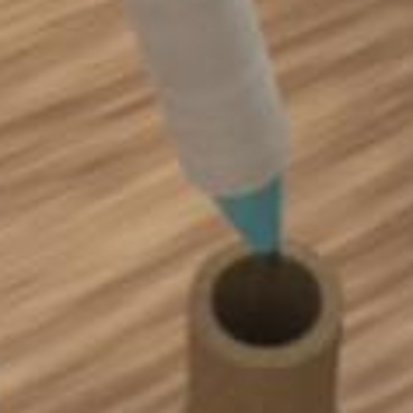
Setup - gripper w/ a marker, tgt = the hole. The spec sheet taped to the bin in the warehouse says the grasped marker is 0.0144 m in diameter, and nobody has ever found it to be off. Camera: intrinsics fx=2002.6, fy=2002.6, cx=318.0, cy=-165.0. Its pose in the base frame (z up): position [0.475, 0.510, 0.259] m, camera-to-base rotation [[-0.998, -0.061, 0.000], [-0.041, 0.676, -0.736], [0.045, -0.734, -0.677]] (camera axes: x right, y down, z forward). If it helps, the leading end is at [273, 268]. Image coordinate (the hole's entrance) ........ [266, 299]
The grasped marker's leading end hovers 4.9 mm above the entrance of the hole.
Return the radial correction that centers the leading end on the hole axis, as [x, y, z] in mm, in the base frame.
[0.7, 1.7, 0.0]

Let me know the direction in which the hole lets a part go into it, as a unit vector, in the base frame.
[0.00, 0.00, -1.00]

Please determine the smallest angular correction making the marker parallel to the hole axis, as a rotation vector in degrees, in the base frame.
[-1, -13, 0]

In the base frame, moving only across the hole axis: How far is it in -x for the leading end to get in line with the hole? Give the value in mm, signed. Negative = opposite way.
-0.7

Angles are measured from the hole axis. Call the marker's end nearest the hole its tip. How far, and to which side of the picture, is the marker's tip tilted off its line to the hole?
13° to the right

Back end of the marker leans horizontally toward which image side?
Left

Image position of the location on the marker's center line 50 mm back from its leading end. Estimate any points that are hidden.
[191, 11]

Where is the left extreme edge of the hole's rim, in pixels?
[210, 297]

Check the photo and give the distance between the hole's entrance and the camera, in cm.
27.8 cm

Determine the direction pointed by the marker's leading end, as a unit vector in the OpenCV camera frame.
[0.18, 0.74, 0.64]

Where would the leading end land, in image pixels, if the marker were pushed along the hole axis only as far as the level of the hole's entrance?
[272, 289]

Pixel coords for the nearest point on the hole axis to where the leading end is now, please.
[267, 278]
